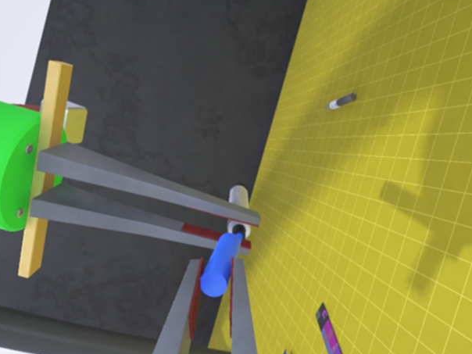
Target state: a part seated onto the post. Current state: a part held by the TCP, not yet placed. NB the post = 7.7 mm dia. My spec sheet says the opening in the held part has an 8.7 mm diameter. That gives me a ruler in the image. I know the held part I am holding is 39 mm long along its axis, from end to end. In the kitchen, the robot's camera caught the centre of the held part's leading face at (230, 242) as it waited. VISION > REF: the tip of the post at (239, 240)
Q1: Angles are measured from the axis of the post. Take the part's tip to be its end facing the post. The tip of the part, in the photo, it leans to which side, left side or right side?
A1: right
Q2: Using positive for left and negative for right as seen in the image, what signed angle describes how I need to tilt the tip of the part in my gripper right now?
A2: 9°
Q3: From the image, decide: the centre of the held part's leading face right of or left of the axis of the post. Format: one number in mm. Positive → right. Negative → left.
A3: -4.7
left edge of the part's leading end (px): (219, 241)
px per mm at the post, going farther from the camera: 1.8
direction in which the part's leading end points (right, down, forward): [0.13, -0.26, 0.96]
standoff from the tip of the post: 1.0 mm
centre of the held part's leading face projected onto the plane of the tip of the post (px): (230, 241)
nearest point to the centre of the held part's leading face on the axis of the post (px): (239, 241)
